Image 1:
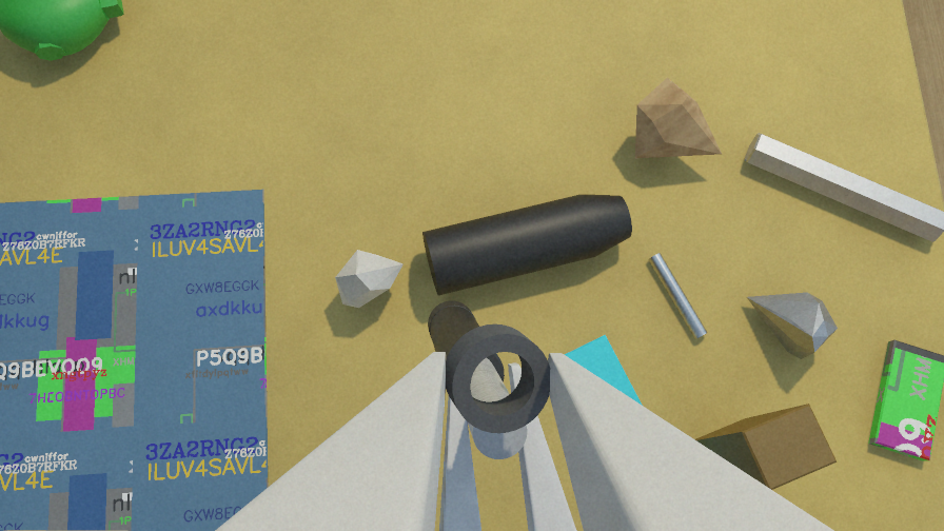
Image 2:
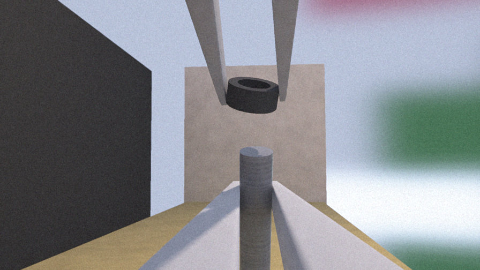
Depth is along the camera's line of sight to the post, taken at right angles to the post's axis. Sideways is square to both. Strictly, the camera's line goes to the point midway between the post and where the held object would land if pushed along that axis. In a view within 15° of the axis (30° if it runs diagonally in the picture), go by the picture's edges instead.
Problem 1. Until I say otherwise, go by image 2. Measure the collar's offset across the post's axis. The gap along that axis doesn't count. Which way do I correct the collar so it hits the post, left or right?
right
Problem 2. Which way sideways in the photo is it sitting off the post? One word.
left
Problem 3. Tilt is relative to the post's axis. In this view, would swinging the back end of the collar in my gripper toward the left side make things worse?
No
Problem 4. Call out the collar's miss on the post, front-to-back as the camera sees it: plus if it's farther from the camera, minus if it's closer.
+14.7 mm
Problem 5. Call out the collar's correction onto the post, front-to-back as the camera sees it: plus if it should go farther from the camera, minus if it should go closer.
-14.7 mm
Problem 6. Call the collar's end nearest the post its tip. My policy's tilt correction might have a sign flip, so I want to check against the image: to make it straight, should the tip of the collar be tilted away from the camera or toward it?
The tip should be tilted toward the camera.
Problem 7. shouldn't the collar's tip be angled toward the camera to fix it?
yes
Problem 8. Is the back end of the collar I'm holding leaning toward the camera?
Yes.
